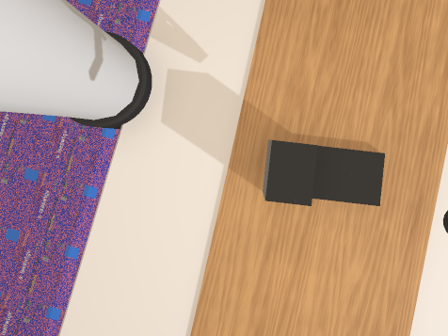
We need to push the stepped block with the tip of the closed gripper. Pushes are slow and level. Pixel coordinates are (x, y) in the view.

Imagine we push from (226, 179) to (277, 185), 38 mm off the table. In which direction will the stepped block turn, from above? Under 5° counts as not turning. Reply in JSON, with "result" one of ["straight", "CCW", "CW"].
{"result": "CCW"}
